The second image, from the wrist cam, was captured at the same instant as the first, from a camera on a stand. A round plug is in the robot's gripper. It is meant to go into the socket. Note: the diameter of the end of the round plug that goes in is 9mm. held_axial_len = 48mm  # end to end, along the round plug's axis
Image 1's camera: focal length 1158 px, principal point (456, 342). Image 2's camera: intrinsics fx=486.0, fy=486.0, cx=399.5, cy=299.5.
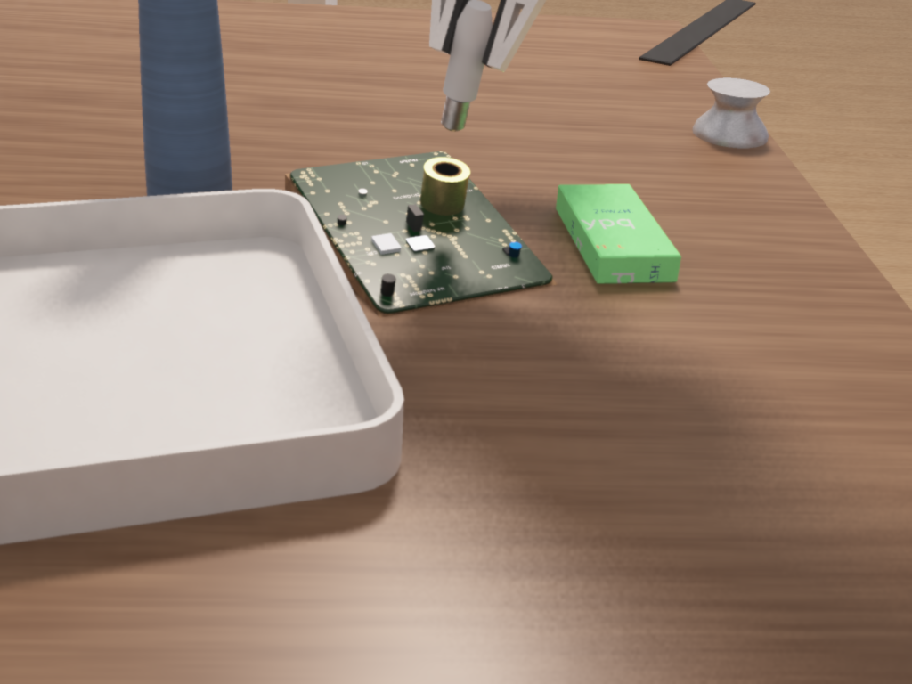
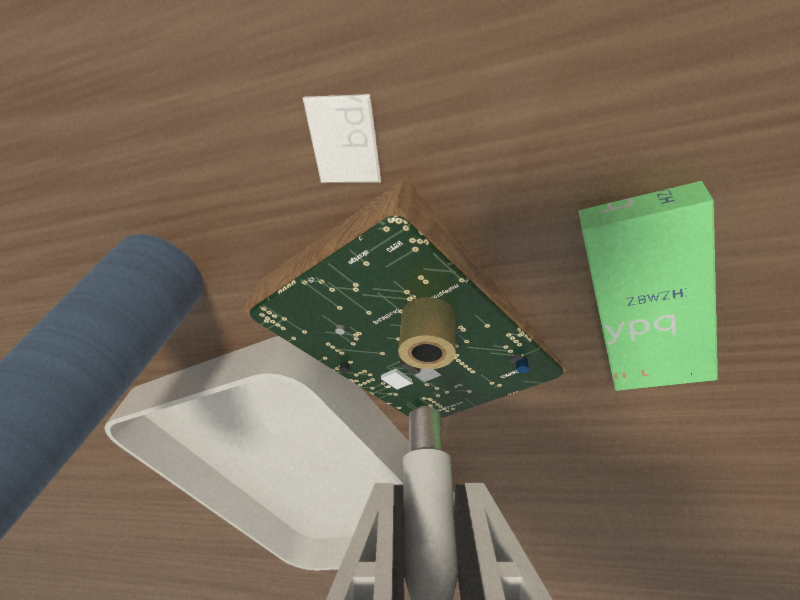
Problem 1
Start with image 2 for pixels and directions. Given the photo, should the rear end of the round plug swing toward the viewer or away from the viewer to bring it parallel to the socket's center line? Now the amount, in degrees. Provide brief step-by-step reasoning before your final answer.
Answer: If it were straight, the round plug would be seen about 61° from end-on
It's seen about 61° from end-on
Its rear end leans 61 - 61 = 0°
=> 0°

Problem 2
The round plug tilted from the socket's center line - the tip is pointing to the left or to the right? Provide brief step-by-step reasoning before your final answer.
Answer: Tip at (424, 411)
30 mm back along its center line: (428, 523)
If it were straight, that would be at (420, 523)
The difference has a component of 8.6 px to the right
At about 4.19 px/mm, that's 8.6 / 4.19 = 2.1 mm
Its rear end leans asin(2.1 / 30) = 4° that way, so its tip points to the left
=> left

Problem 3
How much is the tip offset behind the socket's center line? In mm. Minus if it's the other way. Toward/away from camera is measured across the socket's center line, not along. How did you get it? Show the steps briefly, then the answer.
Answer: Image 2: tip at (424, 411), socket at (427, 353)
Image 1: tip at (452, 127), socket at (447, 169)
Let g be the gap along the axis, d the offset away from image 2's camera, and s the offset to the right in image 2
s ≈ 0.0 mm
In image 2 it looks 16.3 mm out along the axis: 0.81 g + 0.58 d = 16.3
In image 1 it looks 15.5 mm out along the axis: 0.87 g - 0.49 d - 0.09 s = 15.5
Solving: g = 18.8 mm, d = 1.8 mm
=> +1.8

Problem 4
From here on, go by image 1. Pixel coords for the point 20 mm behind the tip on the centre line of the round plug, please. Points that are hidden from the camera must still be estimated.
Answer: (463, 78)

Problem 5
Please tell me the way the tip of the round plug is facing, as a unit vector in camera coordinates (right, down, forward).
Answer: [-0.20, 0.76, 0.62]

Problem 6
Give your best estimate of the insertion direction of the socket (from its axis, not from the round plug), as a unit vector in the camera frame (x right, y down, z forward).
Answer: [-0.13, 0.77, 0.62]

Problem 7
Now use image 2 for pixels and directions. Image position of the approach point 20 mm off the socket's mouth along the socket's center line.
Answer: (424, 412)

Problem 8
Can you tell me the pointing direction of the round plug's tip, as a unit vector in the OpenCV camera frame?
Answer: [0.00, -0.74, 0.67]

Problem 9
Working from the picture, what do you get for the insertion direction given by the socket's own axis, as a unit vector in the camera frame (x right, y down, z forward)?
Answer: [0.07, -0.74, 0.66]

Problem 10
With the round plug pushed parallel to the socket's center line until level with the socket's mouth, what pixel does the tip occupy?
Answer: (426, 356)

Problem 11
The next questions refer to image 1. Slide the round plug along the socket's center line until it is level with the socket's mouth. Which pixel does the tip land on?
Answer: (445, 171)
